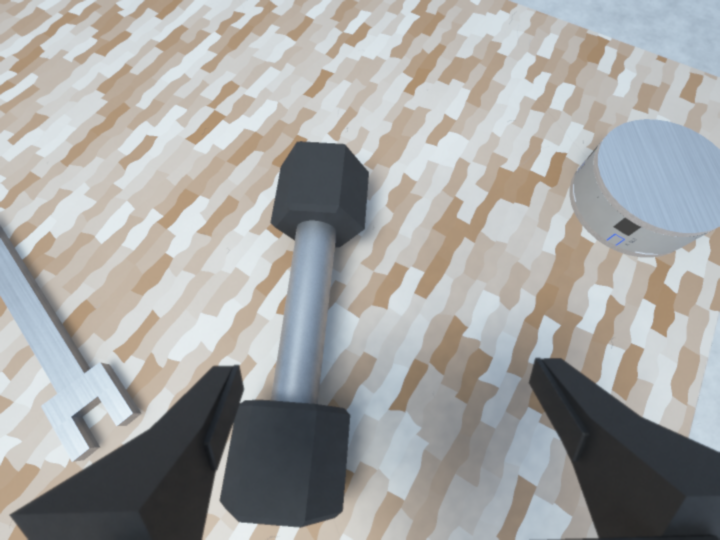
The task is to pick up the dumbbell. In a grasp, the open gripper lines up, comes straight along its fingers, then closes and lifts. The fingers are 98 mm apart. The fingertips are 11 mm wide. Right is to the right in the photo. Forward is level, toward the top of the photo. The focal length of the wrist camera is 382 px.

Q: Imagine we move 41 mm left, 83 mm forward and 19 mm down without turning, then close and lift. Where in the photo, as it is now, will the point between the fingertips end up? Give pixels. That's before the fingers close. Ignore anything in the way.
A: (291, 195)

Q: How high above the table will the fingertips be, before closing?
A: 79 mm

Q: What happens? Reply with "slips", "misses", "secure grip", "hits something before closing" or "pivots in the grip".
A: misses
